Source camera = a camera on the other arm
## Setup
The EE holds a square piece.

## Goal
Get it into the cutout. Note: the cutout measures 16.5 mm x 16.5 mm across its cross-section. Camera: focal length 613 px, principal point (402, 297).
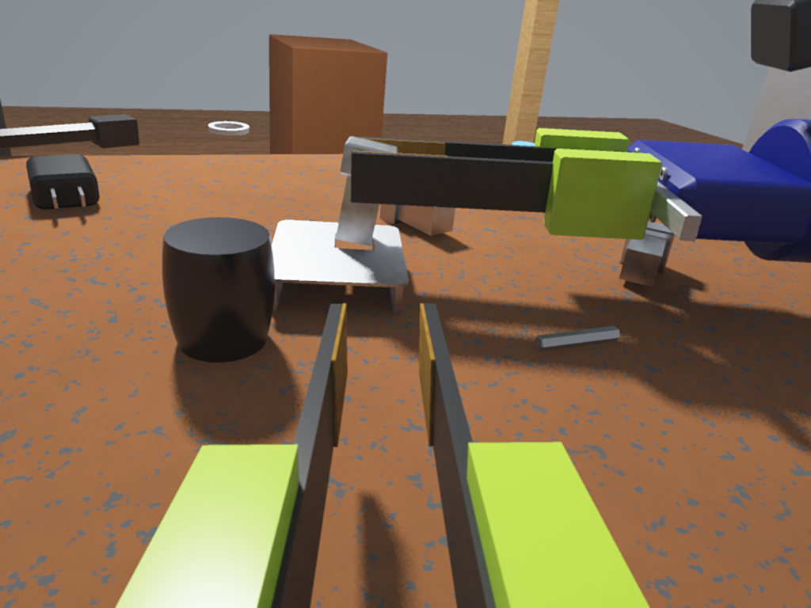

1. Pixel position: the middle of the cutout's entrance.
(354, 241)

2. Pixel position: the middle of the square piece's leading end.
(354, 237)

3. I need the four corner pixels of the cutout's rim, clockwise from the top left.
(336, 233), (371, 235), (372, 249), (336, 247)

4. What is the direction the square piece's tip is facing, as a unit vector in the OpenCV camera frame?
[-0.22, 0.91, 0.36]

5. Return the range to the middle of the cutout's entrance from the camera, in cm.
28.5 cm

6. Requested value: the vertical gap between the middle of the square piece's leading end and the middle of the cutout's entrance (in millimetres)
1.9 mm

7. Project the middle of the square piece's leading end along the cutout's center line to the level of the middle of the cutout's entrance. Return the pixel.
(354, 241)

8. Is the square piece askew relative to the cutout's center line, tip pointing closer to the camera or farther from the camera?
Closer

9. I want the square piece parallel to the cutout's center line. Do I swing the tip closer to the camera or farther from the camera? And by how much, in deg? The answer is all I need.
Farther, 5°

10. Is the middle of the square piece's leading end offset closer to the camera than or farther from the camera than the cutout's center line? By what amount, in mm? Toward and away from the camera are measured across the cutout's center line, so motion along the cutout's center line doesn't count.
0.0 mm

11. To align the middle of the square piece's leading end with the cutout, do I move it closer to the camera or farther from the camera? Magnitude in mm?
0.0 mm

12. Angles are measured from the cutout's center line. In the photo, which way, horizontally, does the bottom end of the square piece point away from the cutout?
Left

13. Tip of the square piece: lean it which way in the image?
Right

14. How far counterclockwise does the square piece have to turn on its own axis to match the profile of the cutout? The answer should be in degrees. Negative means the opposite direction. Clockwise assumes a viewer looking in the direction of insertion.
5
